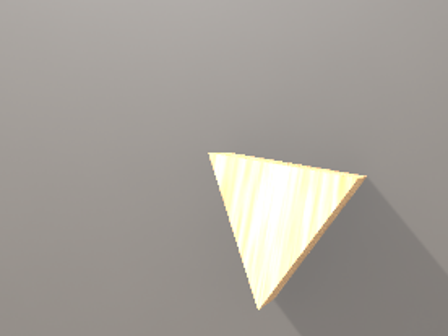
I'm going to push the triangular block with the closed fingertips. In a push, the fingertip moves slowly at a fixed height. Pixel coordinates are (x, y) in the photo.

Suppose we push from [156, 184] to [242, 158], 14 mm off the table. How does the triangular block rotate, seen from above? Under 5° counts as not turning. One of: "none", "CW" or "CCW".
CW

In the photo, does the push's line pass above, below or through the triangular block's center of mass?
Above it

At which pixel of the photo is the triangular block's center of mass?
[282, 211]

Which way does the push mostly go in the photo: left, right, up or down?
right
